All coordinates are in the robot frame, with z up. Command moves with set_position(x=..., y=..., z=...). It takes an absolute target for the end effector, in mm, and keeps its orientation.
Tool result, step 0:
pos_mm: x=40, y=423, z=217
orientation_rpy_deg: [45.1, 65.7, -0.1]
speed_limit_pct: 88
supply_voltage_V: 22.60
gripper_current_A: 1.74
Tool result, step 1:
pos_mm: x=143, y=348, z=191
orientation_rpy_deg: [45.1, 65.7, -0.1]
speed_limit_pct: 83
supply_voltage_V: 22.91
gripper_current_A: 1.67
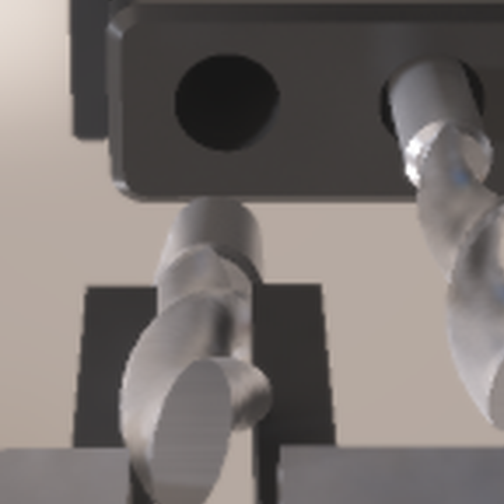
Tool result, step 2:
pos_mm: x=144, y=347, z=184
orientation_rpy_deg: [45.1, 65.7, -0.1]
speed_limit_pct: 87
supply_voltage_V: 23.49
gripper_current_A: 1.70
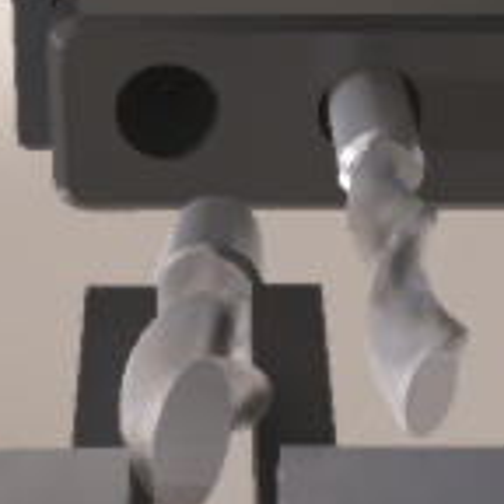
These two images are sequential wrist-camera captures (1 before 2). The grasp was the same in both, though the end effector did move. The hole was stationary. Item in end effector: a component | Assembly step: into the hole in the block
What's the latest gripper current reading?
1.70 A
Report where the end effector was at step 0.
x=40, y=423, z=217
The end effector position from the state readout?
x=144, y=347, z=184
